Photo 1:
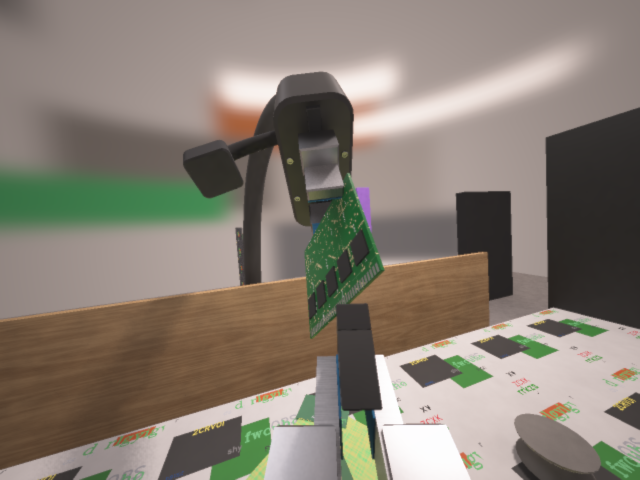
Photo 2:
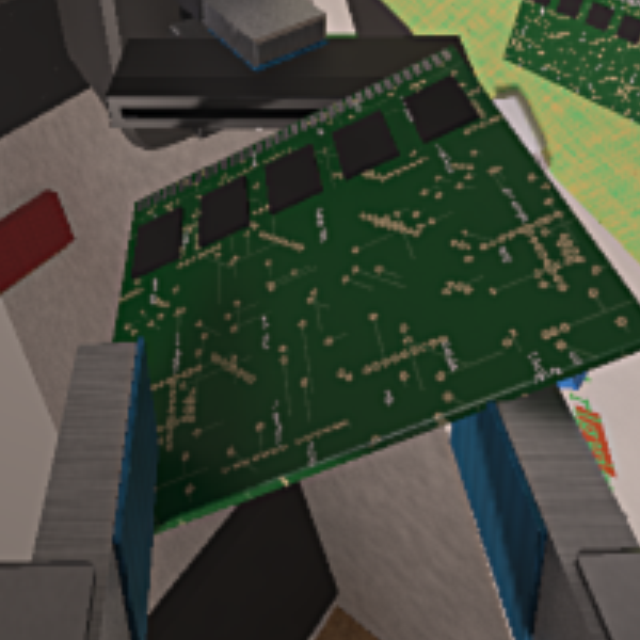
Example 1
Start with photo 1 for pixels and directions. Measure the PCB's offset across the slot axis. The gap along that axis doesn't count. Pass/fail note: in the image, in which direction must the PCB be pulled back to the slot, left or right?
Right
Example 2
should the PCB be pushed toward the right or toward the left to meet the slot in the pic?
toward the right
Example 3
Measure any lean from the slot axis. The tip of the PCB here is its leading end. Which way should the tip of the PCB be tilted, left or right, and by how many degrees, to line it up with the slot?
Left, 6 degrees
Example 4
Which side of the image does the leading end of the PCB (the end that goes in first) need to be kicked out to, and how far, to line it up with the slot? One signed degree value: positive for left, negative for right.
6°
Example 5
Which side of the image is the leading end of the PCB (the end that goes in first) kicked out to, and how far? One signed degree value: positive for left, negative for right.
-6°
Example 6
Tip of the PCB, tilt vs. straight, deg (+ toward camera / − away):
6°
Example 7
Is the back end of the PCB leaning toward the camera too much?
No
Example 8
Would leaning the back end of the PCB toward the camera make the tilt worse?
No
